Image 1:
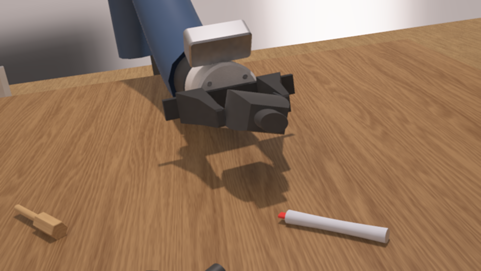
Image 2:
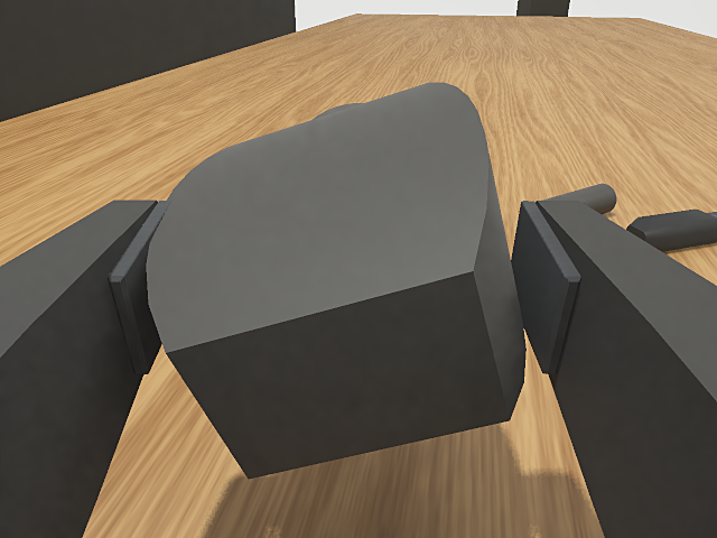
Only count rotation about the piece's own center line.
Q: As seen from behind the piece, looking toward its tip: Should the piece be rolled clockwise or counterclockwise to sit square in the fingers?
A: clockwise

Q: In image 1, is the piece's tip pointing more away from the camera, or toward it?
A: toward

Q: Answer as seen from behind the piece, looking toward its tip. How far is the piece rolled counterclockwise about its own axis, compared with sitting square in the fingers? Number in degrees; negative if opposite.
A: 18

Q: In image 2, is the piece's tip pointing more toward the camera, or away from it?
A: away
